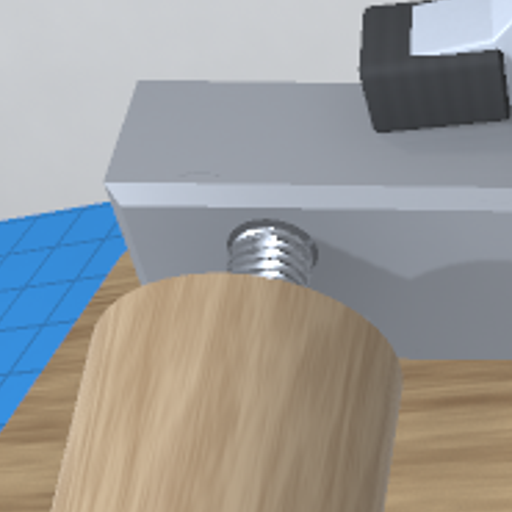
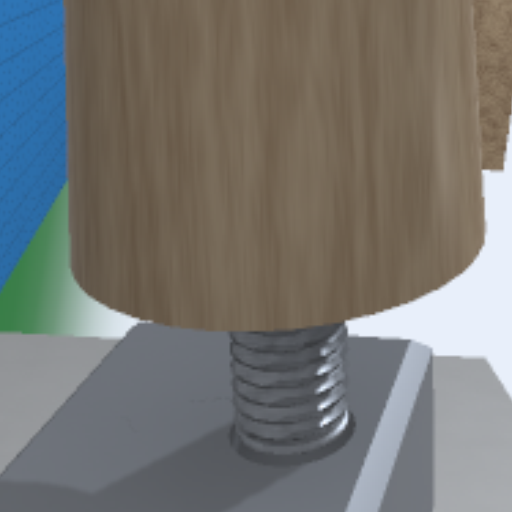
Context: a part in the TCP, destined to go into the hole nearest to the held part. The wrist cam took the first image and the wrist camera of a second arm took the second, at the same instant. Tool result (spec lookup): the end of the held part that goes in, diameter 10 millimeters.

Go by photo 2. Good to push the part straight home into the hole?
Yes. It's lined up and straight, so slide it straight in.
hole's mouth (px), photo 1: [273, 250]
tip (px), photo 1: [272, 253]
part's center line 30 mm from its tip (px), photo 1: [231, 471]
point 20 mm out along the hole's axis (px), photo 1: [247, 387]
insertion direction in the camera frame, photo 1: [0.00, -0.77, 0.64]
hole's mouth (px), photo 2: [292, 428]
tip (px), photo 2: [292, 423]
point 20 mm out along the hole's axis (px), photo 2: [284, 211]
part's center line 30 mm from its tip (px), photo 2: [278, 89]
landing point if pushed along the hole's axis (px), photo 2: [292, 428]
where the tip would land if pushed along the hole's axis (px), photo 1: [273, 250]
